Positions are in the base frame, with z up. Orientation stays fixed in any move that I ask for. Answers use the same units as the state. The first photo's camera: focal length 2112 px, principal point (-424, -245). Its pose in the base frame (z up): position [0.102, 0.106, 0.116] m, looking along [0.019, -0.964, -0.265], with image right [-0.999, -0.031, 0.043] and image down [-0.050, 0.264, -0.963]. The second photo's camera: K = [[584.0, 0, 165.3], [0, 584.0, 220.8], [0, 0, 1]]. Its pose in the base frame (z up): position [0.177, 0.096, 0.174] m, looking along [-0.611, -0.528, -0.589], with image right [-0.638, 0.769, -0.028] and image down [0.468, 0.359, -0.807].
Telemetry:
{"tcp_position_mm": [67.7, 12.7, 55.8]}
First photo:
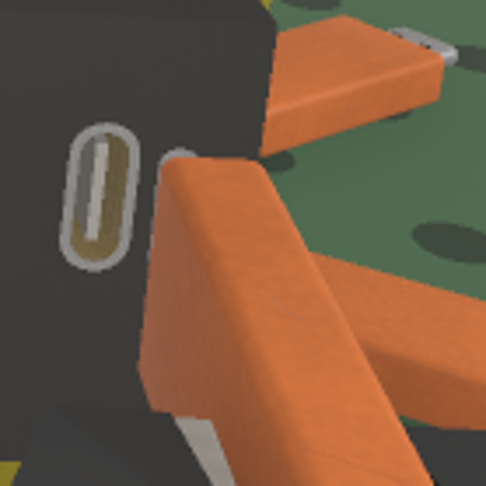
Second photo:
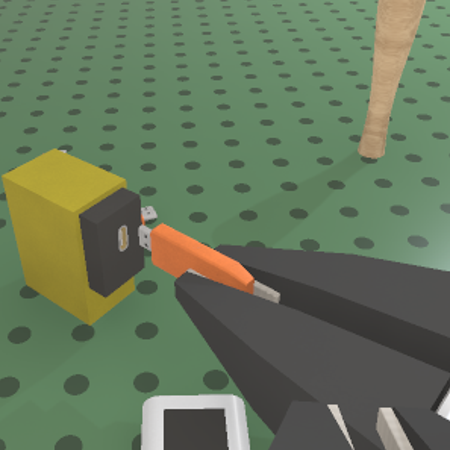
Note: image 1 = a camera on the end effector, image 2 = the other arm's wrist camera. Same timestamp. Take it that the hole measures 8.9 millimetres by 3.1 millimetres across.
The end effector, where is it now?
[67.7, 12.7, 55.8]
